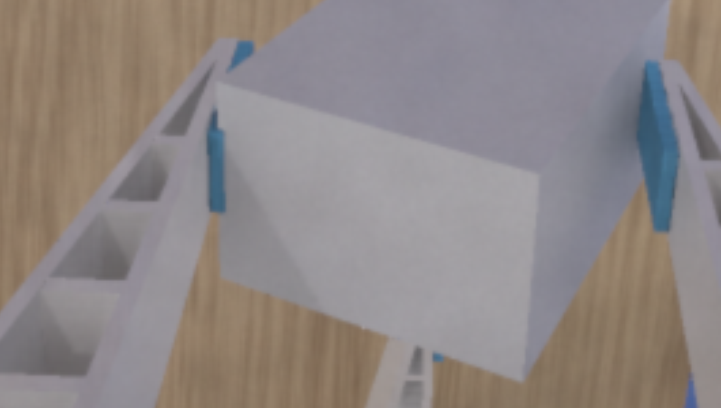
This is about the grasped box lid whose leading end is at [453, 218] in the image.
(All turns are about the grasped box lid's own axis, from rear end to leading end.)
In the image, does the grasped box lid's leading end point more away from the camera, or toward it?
away
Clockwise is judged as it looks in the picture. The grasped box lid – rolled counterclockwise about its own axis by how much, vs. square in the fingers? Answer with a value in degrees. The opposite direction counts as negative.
-24
